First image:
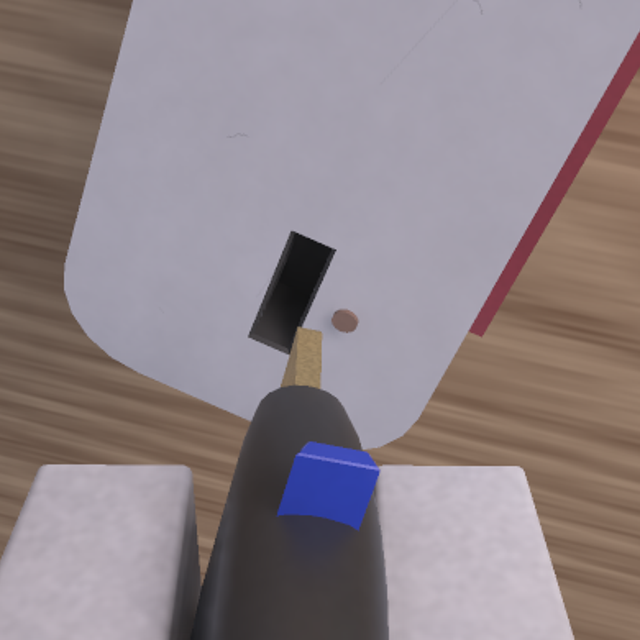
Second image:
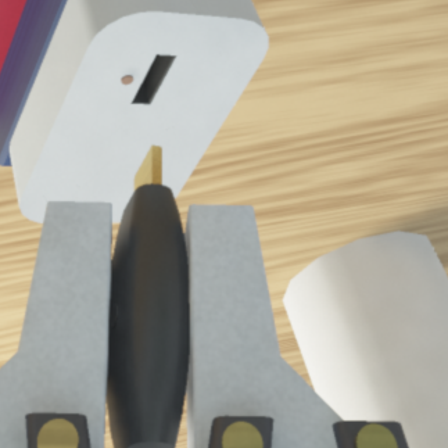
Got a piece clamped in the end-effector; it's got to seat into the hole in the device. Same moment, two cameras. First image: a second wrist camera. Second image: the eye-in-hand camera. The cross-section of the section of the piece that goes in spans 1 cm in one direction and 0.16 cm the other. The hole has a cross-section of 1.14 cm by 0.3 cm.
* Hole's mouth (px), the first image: [290, 295]
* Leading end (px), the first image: [292, 383]
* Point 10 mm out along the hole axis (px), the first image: [250, 383]
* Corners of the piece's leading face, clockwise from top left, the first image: [298, 326], [320, 331], [288, 436], [266, 432]
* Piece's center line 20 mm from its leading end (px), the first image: [280, 623]
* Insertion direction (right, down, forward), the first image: [0.24, -0.59, 0.77]
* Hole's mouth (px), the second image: [153, 80]
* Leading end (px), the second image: [147, 161]
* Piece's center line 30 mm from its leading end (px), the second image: [145, 363]
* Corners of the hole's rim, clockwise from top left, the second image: [157, 55], [174, 56], [149, 103], [132, 102]
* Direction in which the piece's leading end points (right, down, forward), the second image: [0.00, -0.76, 0.65]
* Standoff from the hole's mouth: 12.6 mm
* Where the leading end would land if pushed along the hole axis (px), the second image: [128, 97]
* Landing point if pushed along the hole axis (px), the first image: [340, 269]
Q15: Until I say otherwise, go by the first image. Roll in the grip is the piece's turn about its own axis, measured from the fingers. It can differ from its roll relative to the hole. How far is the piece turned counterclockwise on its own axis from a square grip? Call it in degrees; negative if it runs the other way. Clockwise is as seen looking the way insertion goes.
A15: -14
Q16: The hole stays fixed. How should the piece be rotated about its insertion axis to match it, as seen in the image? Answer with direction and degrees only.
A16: clockwise 5 degrees
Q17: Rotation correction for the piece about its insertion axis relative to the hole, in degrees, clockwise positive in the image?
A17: +5
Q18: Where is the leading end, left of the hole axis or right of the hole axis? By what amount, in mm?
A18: Right, 2.7 mm
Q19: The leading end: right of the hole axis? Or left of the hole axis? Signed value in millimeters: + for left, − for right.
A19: -2.7
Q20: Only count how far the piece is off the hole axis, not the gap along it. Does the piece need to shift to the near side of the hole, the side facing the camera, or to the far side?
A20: far
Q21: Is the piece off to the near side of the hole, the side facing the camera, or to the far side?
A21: near
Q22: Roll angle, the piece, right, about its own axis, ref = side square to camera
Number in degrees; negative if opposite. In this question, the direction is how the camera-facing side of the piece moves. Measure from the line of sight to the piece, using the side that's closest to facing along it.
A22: +11
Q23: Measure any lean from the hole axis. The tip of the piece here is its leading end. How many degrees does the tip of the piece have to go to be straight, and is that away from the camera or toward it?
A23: 8°, toward the camera
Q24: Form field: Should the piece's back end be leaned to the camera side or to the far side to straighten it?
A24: The back end should be leaned 8° to the far side.
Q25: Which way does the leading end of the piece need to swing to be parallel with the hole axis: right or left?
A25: Right
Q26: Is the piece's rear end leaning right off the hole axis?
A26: Yes
